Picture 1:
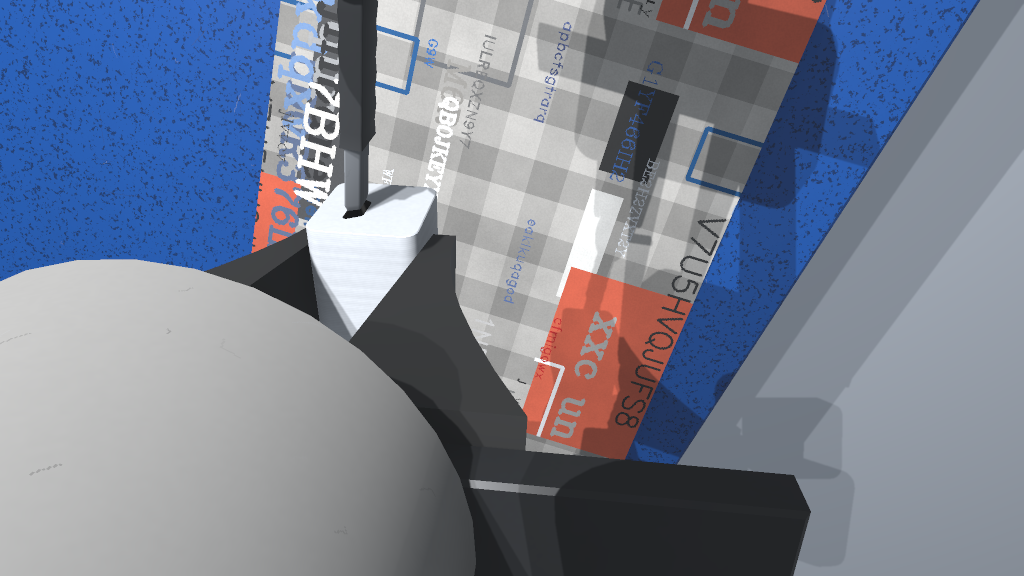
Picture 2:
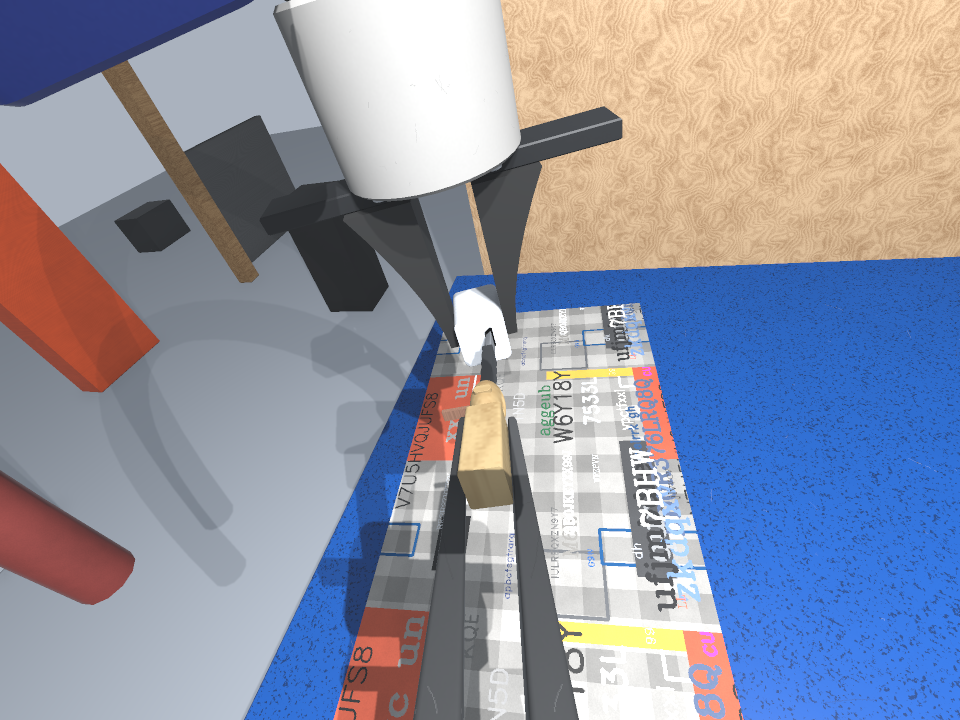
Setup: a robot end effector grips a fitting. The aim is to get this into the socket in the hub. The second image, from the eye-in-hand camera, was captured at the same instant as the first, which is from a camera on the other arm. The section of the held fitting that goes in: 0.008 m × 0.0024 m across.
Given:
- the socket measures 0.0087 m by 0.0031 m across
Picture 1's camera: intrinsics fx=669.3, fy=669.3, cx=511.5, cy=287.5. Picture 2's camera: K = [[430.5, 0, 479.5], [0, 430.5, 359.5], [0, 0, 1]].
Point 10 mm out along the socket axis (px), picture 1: (353, 154)
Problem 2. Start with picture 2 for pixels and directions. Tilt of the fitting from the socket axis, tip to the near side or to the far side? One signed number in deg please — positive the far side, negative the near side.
1
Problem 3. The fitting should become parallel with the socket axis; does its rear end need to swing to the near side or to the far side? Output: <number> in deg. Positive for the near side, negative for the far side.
-1
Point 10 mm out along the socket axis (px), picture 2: (492, 351)
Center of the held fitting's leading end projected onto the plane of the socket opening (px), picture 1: (358, 208)
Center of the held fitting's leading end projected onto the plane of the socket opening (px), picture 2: (489, 337)
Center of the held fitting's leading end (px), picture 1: (357, 203)
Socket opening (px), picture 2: (489, 337)
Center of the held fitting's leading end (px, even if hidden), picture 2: (490, 338)
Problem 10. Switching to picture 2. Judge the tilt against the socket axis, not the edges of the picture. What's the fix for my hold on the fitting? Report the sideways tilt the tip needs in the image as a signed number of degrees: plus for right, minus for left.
-6°
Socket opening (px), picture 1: (358, 208)
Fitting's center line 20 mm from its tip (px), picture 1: (358, 92)
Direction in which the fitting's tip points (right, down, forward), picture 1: [-0.13, 0.82, 0.55]
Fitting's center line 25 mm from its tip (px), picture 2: (489, 376)
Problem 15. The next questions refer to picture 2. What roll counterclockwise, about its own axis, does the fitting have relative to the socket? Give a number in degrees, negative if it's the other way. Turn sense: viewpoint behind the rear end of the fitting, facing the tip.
0
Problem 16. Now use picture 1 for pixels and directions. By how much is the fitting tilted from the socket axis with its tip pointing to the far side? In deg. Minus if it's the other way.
4
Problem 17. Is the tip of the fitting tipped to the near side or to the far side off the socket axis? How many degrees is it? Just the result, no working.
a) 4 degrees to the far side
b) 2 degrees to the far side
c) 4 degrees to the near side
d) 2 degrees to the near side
a
